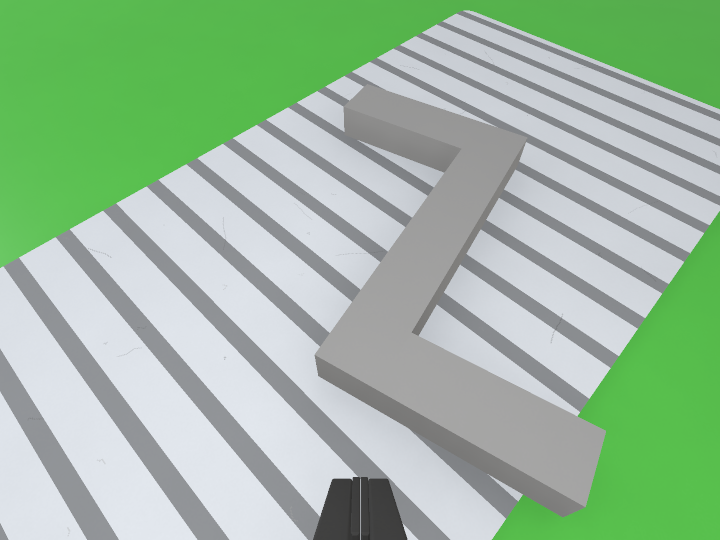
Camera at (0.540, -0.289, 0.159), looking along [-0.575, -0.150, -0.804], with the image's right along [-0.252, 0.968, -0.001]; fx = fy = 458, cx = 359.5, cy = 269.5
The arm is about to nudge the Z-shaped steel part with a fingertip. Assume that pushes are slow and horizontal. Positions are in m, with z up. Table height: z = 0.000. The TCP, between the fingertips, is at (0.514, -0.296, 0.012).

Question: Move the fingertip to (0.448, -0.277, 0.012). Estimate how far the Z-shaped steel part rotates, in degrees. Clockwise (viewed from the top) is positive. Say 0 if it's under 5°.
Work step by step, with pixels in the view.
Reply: The push goes from (360, 493) to (454, 316).
In the view, it goes mostly up.
The center of mass is at (437, 240). Projected to the push's height, it's at (438, 234).
The push's line passes right of the center of mass.
Pushing up, right of the center of mass, turns it counterclockwise.
Answer: -9

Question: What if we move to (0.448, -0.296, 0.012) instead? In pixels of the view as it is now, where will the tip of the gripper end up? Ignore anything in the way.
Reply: (404, 307)
